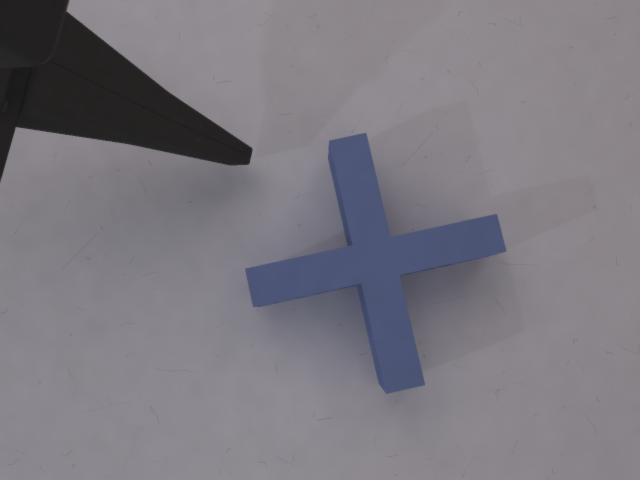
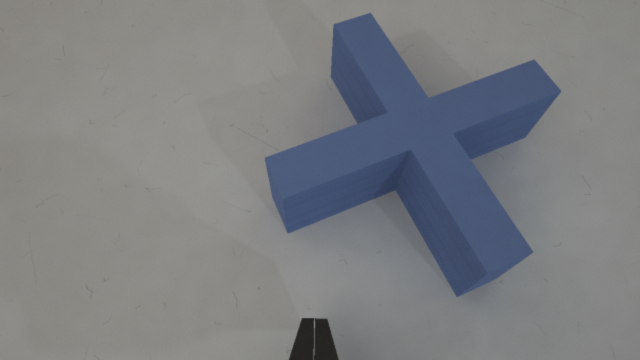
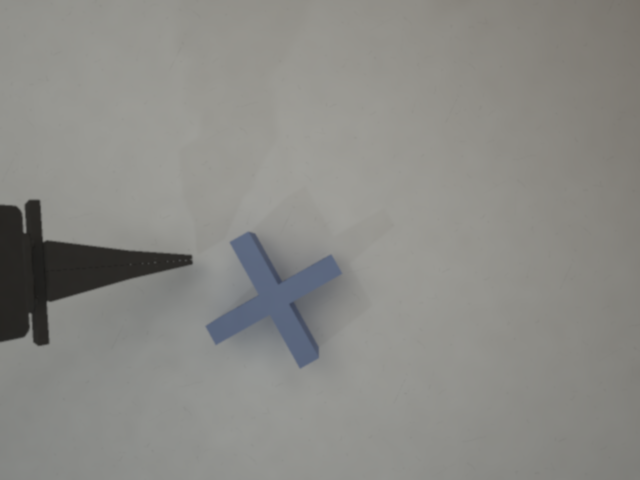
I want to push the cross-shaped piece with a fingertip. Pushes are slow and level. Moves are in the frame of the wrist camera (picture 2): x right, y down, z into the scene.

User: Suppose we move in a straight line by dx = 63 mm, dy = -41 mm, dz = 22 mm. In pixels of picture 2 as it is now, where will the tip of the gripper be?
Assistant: (486, 201)

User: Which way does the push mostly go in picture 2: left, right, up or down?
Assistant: right

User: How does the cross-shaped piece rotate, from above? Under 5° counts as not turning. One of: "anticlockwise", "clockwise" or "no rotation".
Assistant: anticlockwise

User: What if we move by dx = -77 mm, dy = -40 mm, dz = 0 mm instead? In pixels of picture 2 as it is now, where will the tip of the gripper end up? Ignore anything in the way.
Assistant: (71, 209)

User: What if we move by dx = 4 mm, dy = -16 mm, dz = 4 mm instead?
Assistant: (326, 281)

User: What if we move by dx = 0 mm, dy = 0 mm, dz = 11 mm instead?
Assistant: (314, 323)
